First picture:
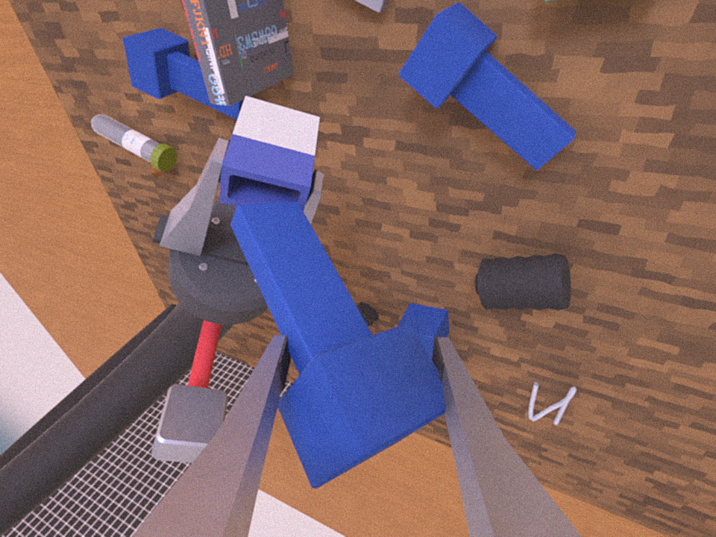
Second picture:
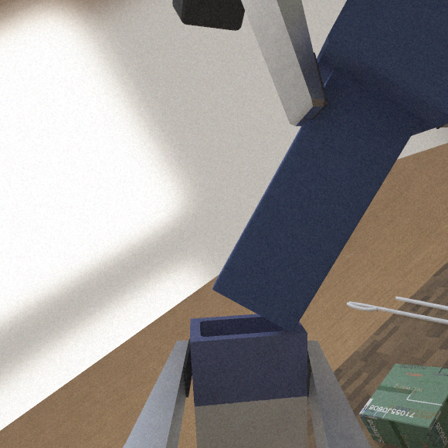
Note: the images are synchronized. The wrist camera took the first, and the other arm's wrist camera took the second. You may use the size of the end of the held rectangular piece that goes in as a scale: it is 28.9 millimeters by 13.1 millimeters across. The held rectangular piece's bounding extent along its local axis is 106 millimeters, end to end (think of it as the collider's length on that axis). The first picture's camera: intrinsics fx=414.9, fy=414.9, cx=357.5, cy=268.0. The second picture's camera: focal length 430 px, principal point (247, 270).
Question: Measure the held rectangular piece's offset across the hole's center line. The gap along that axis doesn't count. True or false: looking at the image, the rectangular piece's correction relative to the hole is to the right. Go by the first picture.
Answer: False
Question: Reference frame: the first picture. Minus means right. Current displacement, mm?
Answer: -2.3 mm
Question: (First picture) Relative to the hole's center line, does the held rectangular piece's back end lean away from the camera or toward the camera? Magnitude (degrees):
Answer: Away, 1 degree
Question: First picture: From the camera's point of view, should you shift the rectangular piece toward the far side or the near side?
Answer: The near side
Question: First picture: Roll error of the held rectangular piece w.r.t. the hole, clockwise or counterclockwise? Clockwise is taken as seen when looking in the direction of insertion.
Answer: Clockwise
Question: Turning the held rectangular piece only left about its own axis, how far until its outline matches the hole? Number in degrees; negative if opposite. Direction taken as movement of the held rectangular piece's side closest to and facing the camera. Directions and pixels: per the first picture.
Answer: 9
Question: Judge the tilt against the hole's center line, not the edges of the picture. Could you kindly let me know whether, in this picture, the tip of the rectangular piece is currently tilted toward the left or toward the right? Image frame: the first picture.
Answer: The tip is tilted toward the left.
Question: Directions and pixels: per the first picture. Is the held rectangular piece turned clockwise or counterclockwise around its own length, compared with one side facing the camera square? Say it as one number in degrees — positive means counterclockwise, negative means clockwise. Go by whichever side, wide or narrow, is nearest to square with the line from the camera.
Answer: -34
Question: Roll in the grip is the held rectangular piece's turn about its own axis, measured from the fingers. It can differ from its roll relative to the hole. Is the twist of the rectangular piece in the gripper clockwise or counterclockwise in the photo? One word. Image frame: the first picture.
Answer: clockwise
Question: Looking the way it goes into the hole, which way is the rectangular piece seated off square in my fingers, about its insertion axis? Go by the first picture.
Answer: Clockwise
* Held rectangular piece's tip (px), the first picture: (265, 213)
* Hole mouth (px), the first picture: (263, 194)
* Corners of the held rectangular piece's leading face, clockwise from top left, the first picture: (237, 205), (298, 201), (289, 221), (230, 226)
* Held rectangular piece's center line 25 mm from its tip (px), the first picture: (288, 258)
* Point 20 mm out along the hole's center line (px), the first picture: (256, 228)
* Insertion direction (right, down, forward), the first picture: [0.02, -0.79, 0.62]
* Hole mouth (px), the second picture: (245, 325)
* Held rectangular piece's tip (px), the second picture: (252, 305)
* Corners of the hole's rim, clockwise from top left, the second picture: (199, 321), (285, 315), (294, 330), (200, 337)
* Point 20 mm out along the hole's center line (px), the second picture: (243, 267)
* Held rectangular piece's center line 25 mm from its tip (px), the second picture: (291, 239)
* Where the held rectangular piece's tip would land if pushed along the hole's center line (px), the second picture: (253, 328)
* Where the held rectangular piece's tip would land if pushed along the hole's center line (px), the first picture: (268, 201)
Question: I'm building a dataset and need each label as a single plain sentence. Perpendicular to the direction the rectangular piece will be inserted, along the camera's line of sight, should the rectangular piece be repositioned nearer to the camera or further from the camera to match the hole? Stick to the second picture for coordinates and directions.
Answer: It should be repositioned further from the camera.
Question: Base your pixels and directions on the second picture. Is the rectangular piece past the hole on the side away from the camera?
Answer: No
